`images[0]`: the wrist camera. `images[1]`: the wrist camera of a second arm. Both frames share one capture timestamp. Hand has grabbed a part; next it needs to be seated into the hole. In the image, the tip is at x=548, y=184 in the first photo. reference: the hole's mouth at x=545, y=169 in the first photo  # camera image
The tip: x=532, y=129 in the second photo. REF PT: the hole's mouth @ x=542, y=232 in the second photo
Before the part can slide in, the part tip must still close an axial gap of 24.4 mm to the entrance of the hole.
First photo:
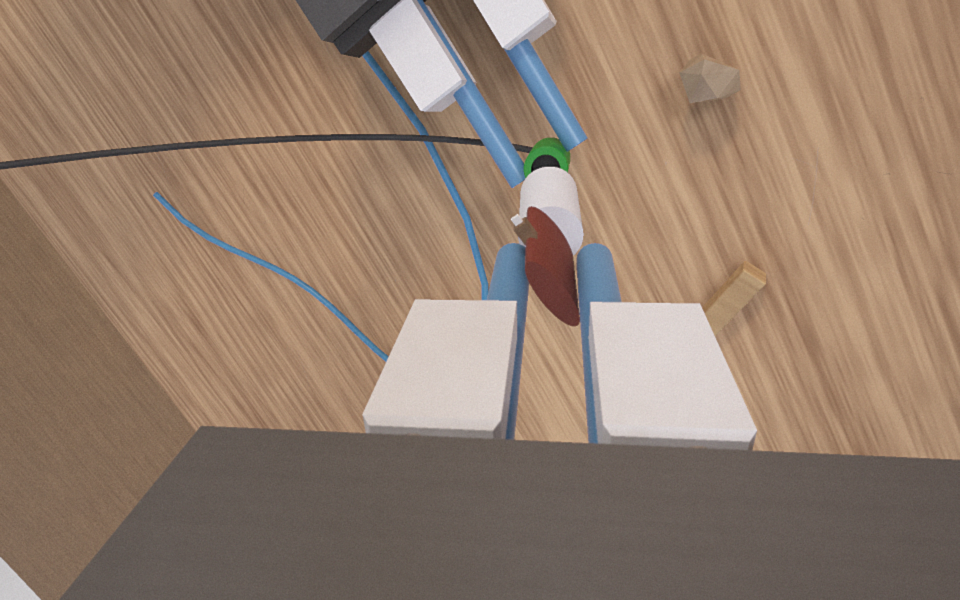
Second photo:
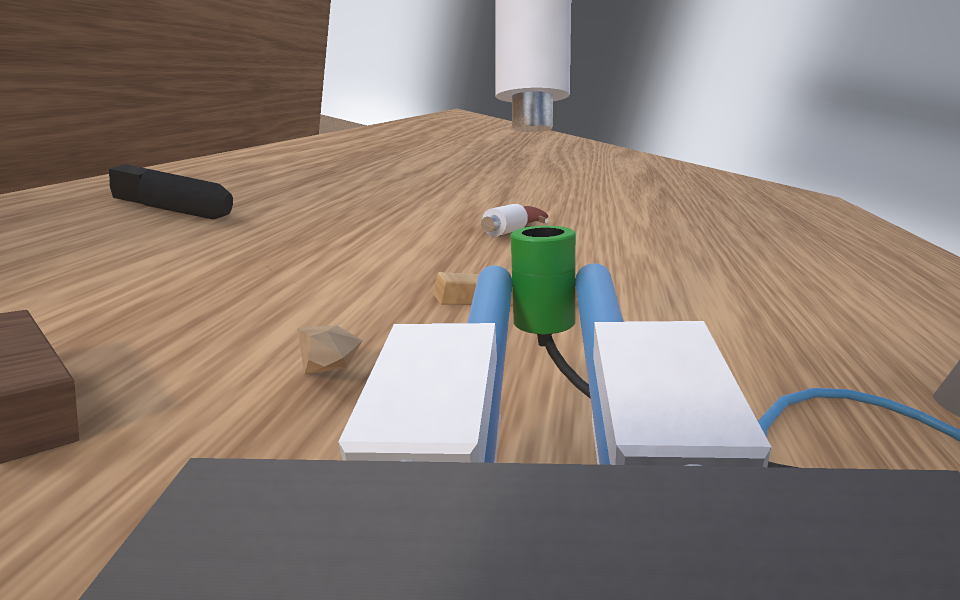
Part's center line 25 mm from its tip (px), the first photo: x=549, y=218
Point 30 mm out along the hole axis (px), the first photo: x=538, y=187
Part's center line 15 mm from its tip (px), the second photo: x=532, y=62
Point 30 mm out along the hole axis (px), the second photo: x=541, y=103
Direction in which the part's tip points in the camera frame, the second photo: [0.00, 0.99, 0.14]
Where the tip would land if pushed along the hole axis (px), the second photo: x=534, y=231
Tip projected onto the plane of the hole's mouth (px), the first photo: x=553, y=169
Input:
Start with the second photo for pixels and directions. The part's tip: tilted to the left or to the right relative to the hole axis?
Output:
Left
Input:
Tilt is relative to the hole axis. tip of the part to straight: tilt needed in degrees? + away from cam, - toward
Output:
+11°
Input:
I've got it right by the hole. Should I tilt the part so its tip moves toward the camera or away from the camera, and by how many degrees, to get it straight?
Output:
Tip away from the camera, 11°
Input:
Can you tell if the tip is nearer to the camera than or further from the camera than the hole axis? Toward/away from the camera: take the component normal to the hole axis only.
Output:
Further
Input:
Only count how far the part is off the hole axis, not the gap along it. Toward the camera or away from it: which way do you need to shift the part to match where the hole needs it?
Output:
Toward
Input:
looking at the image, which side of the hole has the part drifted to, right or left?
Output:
left
